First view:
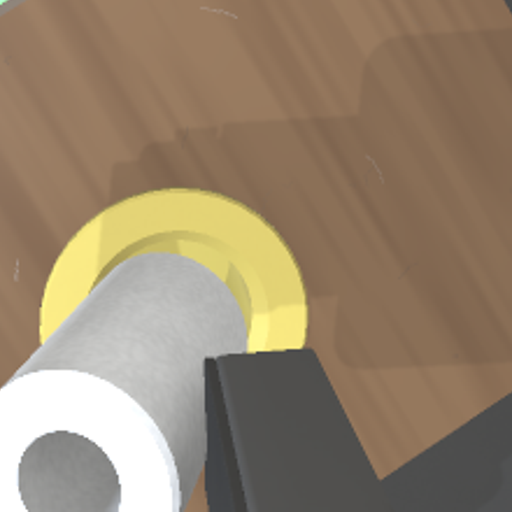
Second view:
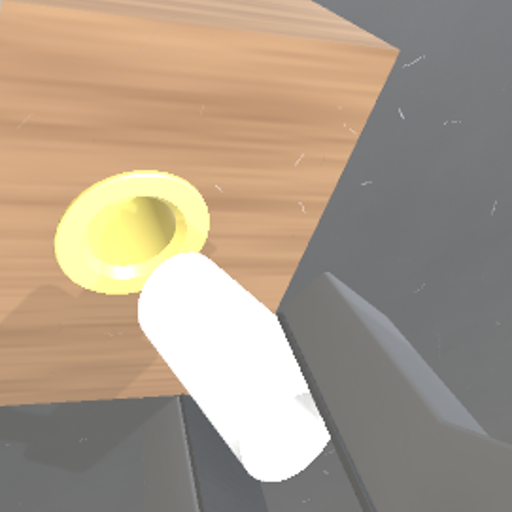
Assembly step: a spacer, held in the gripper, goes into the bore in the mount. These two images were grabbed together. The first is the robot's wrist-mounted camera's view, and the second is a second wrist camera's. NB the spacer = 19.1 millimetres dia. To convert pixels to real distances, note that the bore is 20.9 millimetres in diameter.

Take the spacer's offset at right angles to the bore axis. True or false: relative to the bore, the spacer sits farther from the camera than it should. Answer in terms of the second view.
True
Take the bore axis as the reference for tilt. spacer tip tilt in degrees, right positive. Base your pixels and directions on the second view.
-18
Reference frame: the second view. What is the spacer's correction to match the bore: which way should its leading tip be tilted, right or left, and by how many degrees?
Right, 18 degrees
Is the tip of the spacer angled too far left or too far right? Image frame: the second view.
Too far left
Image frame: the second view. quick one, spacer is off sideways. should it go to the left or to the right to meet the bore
to the left
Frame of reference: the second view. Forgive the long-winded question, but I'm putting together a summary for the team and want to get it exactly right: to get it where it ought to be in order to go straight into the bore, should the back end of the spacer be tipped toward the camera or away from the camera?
Away
